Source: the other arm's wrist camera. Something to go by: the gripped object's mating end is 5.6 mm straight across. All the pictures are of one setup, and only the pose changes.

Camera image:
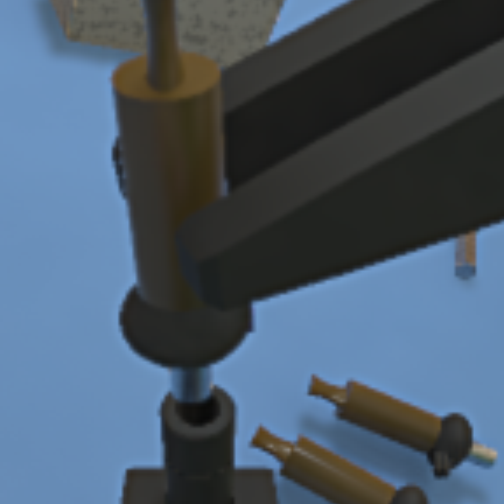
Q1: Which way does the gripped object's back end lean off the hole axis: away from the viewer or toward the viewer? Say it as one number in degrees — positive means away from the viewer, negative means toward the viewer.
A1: +5
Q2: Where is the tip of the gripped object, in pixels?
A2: (191, 389)
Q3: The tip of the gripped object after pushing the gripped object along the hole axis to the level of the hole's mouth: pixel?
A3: (192, 415)
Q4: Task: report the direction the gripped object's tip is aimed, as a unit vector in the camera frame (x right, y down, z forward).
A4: [0.04, 0.71, 0.70]

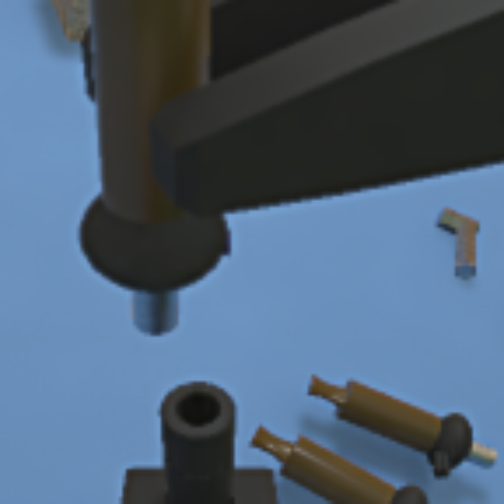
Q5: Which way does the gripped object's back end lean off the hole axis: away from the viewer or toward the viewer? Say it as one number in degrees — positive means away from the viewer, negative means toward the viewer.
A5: +4
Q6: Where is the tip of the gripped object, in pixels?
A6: (155, 320)
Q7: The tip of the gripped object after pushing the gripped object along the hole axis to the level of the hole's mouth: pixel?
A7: (162, 424)
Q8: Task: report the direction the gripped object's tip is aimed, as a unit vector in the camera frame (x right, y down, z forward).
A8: [-0.03, 0.70, 0.71]

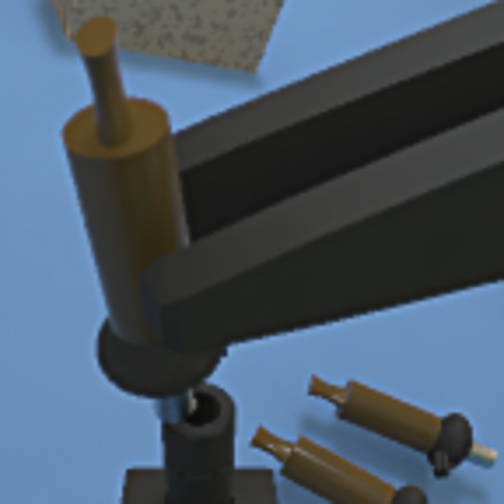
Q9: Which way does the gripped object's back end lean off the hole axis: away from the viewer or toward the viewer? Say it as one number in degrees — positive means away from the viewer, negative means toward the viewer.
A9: +1
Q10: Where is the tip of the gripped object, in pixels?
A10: (173, 407)
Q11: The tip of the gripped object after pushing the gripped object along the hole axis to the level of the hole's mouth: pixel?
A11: (174, 417)
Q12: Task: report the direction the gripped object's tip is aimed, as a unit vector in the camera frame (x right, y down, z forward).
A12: [0.10, 0.66, 0.75]

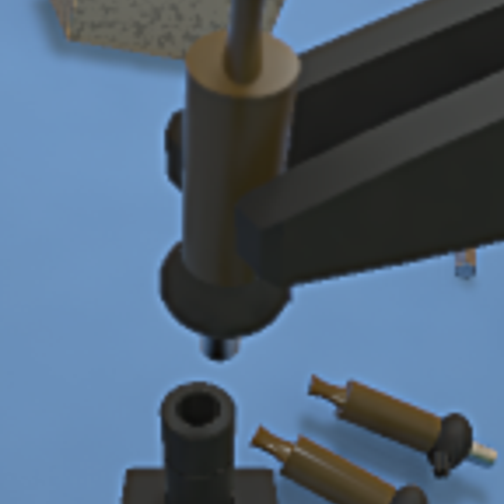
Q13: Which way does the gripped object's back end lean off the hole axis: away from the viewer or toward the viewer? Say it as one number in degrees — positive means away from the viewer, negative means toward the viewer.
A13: -5
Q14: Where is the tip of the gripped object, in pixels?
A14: (219, 346)
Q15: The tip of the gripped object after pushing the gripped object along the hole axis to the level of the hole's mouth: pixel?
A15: (219, 385)
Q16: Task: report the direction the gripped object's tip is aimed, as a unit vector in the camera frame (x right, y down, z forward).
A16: [-0.04, 0.58, 0.81]

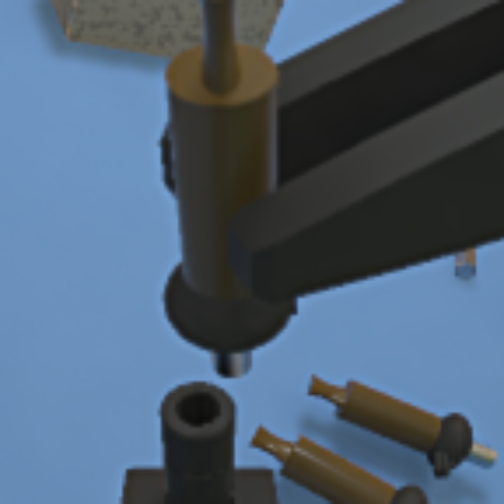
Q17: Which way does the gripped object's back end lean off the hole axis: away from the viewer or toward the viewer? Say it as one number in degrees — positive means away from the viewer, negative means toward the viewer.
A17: -2
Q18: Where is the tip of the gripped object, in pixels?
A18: (231, 363)
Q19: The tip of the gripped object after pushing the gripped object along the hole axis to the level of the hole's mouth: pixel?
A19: (231, 396)
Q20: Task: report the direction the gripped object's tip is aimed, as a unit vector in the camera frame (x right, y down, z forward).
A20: [0.04, 0.62, 0.78]

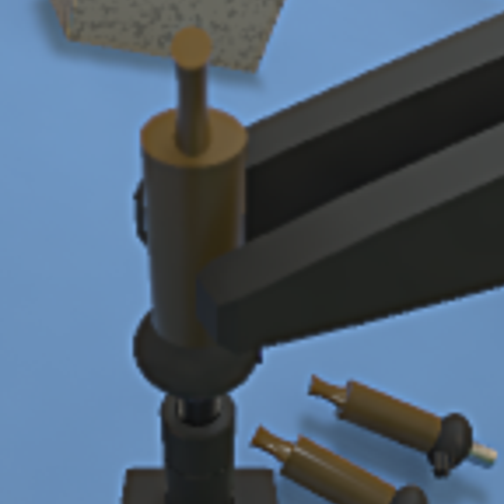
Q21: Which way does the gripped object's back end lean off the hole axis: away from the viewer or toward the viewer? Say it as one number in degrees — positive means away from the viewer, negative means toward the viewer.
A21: 0
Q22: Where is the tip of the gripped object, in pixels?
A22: (198, 408)
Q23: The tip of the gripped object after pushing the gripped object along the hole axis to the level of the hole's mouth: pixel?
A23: (198, 409)
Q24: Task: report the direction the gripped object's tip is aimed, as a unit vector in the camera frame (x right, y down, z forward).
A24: [0.00, 0.65, 0.76]

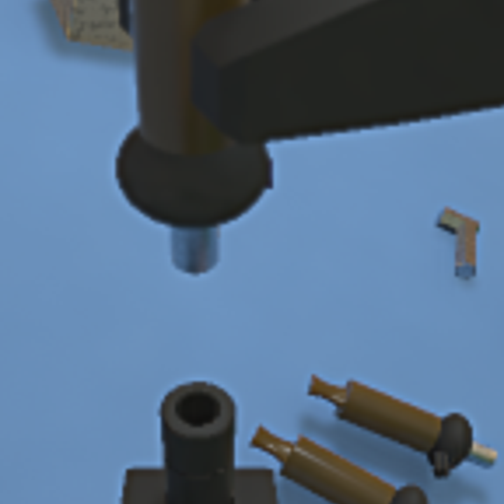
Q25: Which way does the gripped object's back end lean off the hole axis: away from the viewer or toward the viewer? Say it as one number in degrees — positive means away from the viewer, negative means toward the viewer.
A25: 0
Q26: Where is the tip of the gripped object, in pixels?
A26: (195, 258)
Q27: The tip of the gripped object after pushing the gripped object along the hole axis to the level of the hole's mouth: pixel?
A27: (197, 408)
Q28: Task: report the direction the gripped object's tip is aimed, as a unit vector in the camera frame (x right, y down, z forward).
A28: [0.00, 0.65, 0.76]

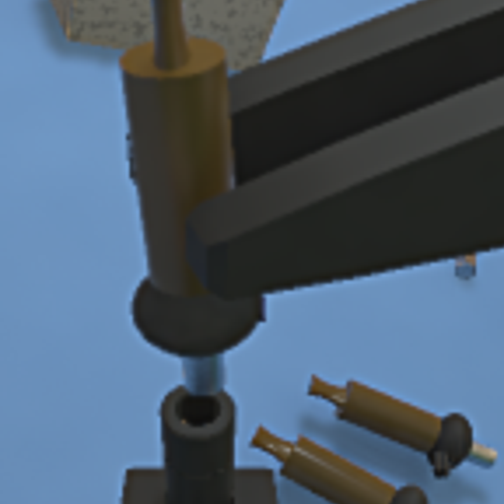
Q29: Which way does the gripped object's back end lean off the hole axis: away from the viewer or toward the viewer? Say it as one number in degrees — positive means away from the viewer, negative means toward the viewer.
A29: +8
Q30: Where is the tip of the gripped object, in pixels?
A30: (205, 382)
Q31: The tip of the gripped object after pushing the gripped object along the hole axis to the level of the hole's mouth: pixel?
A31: (205, 411)
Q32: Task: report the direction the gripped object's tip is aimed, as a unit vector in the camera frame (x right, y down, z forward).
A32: [0.07, 0.75, 0.65]
